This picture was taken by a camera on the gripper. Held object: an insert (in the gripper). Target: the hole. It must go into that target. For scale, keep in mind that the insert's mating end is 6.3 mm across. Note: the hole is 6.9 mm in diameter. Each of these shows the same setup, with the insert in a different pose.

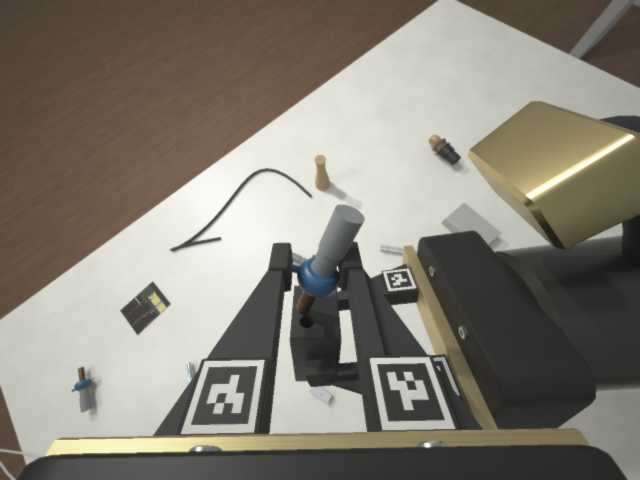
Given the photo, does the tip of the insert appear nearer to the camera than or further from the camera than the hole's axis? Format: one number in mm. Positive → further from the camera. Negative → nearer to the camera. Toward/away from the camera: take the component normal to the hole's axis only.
4.5

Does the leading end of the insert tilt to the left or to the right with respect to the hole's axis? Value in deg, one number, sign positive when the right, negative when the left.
-20
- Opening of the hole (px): [307, 321]
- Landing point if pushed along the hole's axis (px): [302, 313]
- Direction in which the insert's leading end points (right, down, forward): [-0.32, 0.74, 0.59]

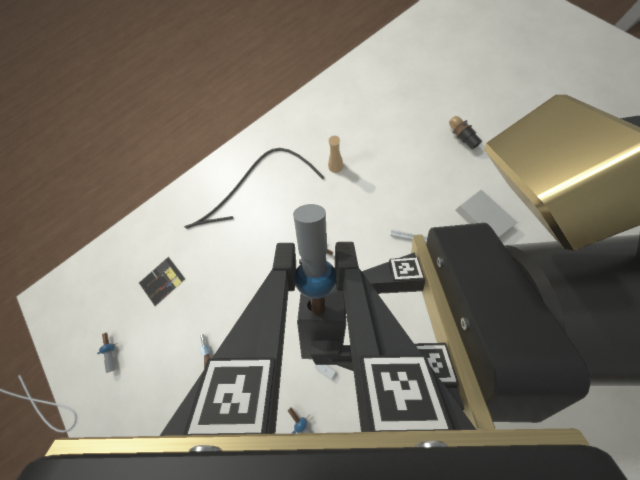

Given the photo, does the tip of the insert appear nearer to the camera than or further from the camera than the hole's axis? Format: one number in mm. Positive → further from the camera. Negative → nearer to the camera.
-2.6

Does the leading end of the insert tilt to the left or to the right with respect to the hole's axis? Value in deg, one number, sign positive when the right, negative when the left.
3

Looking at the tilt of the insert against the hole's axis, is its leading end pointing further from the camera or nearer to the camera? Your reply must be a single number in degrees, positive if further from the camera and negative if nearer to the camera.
-3
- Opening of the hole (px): [314, 305]
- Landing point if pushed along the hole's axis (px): [318, 309]
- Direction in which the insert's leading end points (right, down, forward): [0.06, 0.75, 0.65]

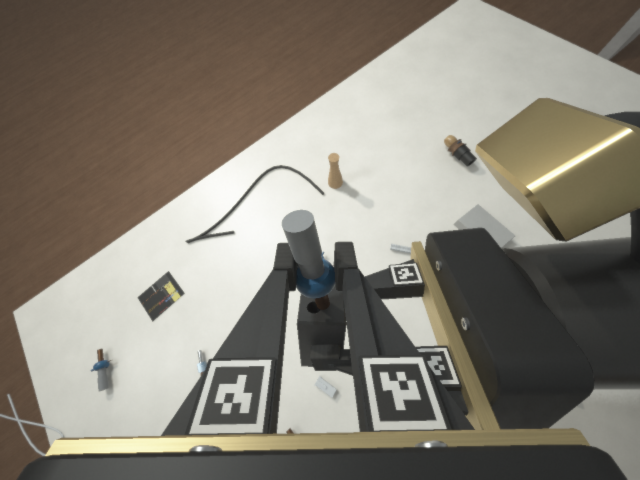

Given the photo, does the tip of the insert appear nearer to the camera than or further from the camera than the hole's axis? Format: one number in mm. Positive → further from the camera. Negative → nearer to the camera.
1.2

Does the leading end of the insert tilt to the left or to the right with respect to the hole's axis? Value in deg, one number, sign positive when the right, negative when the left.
9

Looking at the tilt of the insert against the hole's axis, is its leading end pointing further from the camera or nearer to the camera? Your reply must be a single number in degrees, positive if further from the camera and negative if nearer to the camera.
8
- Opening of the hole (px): [313, 307]
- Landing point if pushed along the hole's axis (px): [323, 305]
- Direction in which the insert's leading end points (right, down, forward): [0.18, 0.67, 0.72]

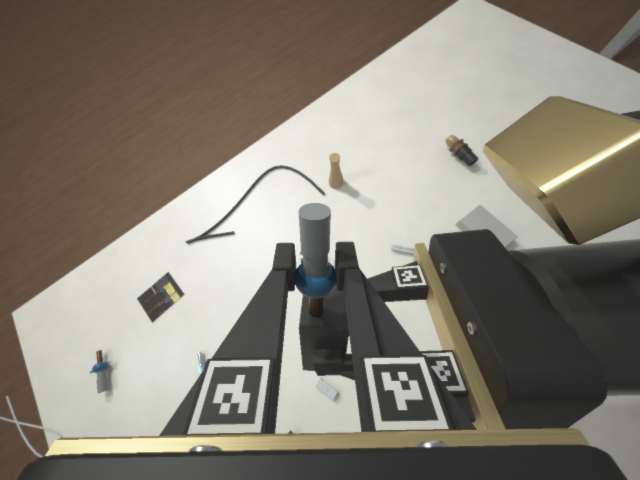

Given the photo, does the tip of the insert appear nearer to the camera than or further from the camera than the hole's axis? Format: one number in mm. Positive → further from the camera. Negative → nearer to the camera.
0.0

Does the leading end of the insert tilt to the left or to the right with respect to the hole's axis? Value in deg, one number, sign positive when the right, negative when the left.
0

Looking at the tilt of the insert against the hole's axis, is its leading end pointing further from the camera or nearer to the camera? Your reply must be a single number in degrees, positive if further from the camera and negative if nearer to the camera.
0
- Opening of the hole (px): [316, 310]
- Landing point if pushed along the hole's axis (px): [316, 310]
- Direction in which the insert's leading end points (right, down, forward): [0.01, 0.77, 0.63]

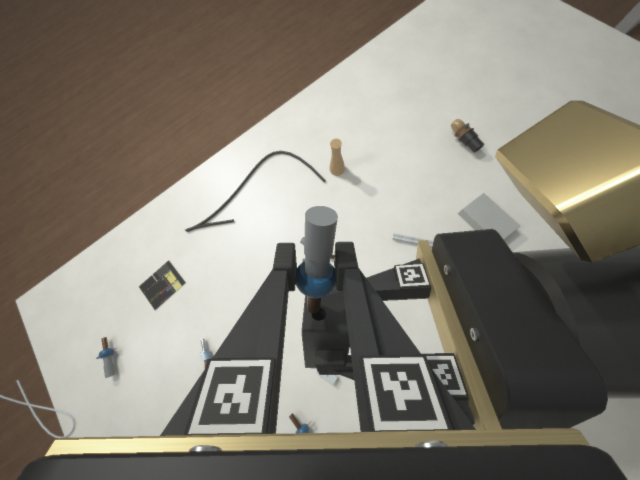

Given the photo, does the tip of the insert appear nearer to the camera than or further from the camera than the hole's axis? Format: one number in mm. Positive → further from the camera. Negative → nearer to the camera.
3.1

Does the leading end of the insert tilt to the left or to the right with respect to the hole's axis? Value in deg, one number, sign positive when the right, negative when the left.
-4

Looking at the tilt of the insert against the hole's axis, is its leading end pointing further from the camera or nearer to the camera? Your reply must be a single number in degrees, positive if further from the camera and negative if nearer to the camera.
0
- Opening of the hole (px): [318, 313]
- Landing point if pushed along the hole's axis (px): [313, 308]
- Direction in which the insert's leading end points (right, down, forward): [-0.06, 0.73, 0.68]

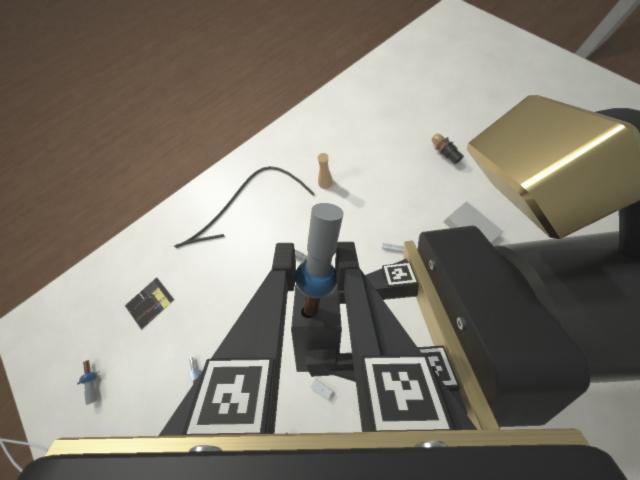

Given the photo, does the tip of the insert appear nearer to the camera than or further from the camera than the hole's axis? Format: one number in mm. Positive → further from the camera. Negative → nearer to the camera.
0.2

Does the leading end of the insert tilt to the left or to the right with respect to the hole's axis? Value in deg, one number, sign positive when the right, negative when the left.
-7
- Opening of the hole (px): [308, 311]
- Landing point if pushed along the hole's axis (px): [310, 311]
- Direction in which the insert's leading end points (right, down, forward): [-0.11, 0.77, 0.63]

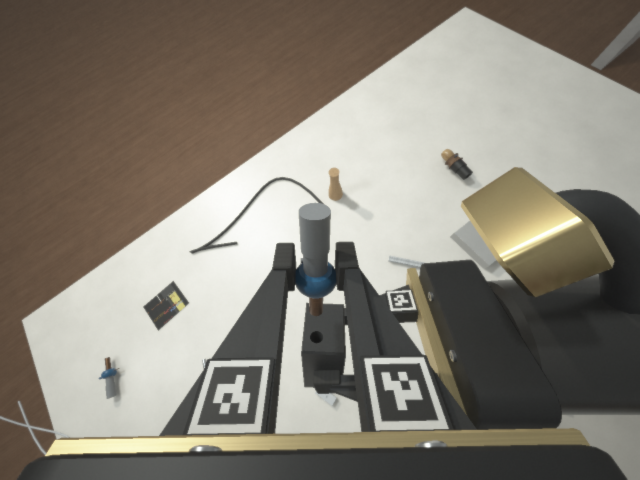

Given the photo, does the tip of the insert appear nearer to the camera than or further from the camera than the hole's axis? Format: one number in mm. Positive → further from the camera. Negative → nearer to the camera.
0.1

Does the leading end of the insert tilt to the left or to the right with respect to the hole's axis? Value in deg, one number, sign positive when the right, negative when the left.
0

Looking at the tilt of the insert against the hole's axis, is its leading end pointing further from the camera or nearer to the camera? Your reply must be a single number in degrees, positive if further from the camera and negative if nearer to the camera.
0
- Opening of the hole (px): [316, 337]
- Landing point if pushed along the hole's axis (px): [316, 336]
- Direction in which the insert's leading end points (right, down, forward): [0.01, 0.77, 0.63]

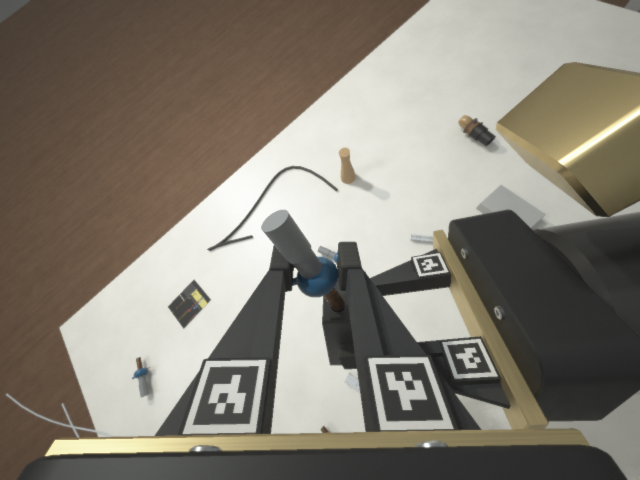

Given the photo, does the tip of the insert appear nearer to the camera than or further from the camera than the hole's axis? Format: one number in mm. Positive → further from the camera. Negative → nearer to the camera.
-1.3

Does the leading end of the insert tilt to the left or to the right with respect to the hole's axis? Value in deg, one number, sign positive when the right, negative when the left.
20

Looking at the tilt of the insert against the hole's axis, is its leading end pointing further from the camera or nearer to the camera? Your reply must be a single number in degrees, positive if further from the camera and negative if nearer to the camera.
1
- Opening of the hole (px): [337, 305]
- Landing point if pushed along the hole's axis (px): [338, 308]
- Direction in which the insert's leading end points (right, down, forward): [0.45, 0.67, 0.60]
